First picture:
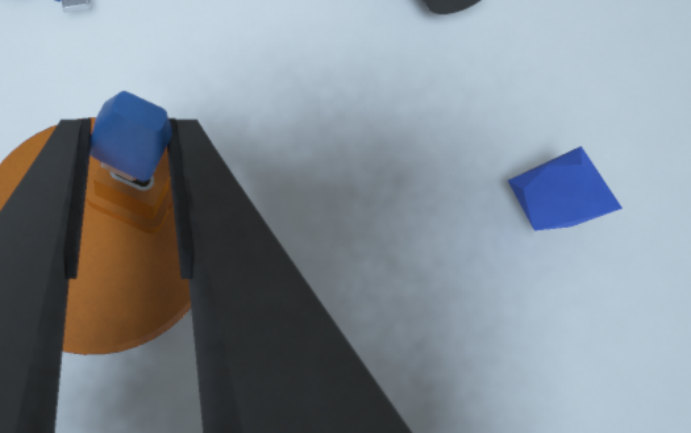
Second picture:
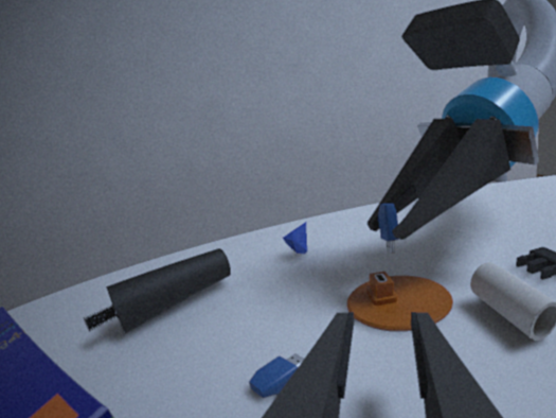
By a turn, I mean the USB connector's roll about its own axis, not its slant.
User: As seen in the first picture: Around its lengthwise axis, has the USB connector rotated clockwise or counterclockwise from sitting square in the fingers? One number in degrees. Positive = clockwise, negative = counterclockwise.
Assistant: +24

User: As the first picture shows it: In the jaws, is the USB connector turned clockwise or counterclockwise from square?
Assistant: clockwise

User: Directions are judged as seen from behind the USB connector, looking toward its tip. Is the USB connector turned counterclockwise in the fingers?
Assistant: no

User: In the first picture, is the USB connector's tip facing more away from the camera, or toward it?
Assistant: away
